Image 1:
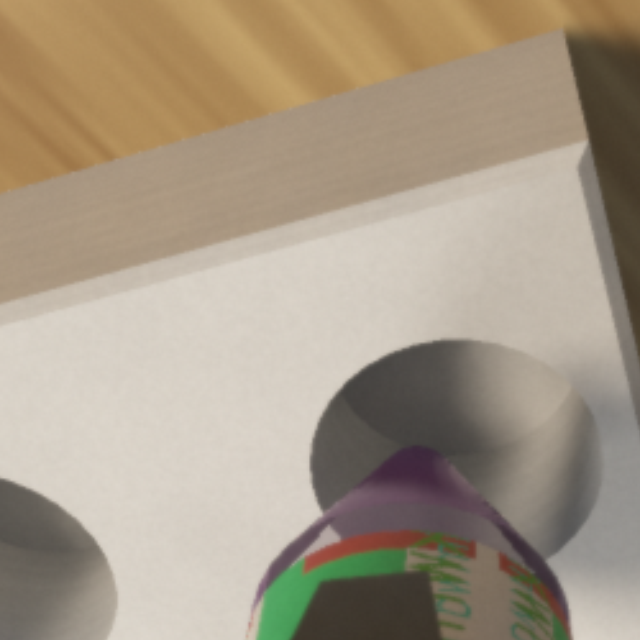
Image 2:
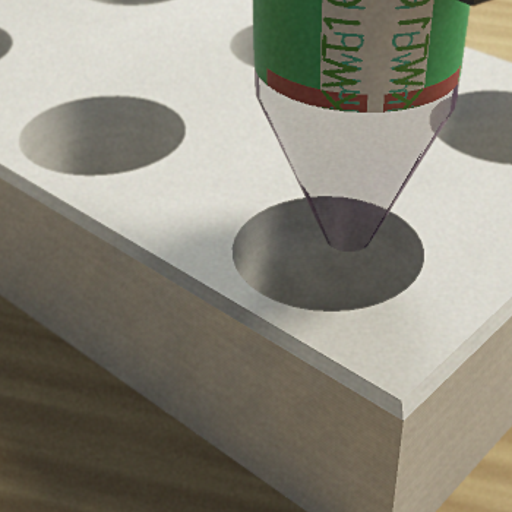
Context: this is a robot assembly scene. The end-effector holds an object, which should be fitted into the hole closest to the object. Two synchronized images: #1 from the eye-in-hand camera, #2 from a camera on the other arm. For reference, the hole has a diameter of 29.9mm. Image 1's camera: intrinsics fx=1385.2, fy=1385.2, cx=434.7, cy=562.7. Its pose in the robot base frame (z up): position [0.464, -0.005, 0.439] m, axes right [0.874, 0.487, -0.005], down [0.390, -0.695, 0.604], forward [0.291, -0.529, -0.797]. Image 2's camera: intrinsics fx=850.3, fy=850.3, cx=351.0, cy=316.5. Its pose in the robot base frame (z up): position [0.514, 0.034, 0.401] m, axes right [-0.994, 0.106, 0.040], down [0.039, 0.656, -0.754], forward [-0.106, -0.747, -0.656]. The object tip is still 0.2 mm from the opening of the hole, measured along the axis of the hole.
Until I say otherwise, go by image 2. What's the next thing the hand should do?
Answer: Shift the object 3.0 mm to the left and 2.7 mm nearer to the camera. Then guide it straight in.
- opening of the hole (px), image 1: (456,470)
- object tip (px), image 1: (417,474)
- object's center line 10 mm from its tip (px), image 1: (415,532)
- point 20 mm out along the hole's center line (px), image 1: (458,592)
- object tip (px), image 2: (348,238)
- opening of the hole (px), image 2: (328,248)
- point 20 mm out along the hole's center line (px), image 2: (332,133)
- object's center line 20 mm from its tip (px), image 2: (354,123)
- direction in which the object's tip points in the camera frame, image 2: [-0.05, 0.76, 0.65]
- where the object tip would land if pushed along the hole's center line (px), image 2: (348,239)
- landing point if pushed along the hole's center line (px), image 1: (417,473)
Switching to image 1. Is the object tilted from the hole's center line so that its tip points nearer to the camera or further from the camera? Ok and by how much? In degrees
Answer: 0 degrees
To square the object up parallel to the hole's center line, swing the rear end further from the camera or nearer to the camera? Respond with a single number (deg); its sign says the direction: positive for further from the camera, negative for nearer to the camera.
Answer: 0
